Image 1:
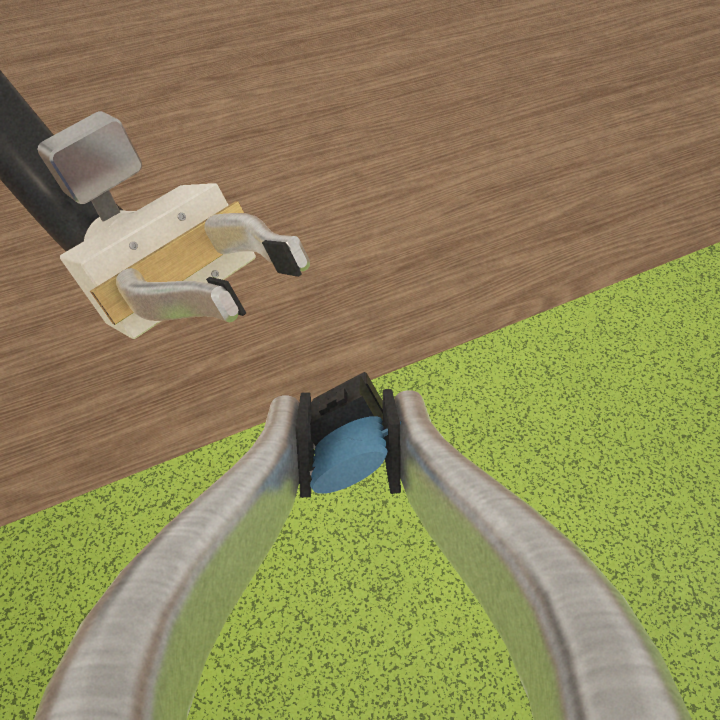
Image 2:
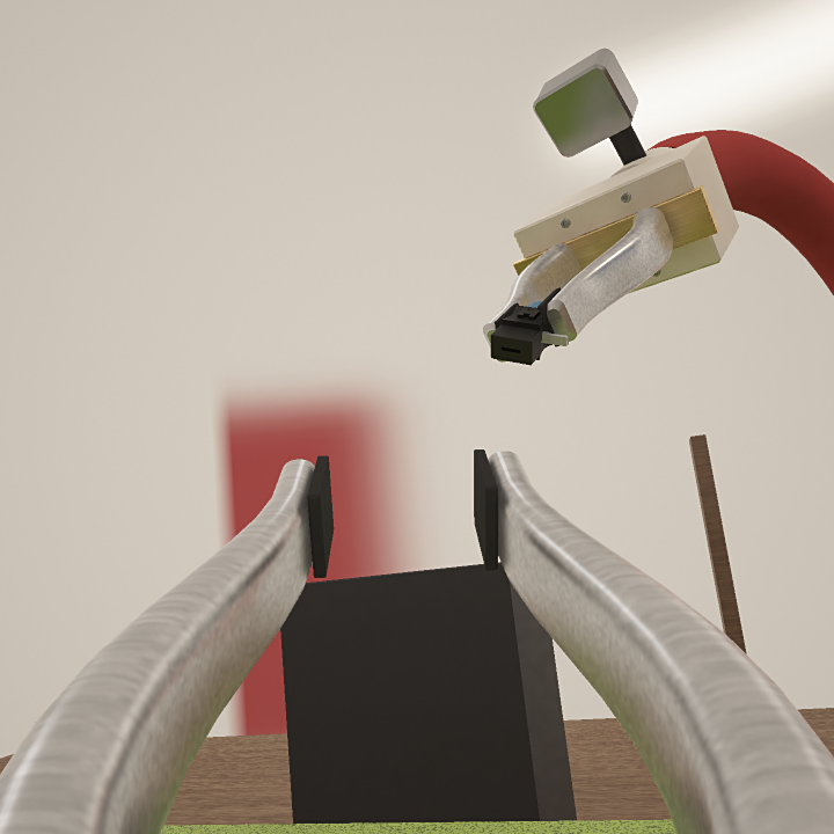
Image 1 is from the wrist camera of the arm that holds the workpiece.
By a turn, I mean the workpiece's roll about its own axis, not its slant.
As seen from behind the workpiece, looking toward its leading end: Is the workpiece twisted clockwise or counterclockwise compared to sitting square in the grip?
counterclockwise

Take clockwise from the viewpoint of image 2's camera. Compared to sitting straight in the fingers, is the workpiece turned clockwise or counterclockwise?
clockwise

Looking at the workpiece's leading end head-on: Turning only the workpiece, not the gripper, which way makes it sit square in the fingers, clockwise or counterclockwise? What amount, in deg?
counterclockwise, 27 deg

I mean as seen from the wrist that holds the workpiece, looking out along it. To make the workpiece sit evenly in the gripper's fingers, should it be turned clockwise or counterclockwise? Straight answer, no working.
clockwise
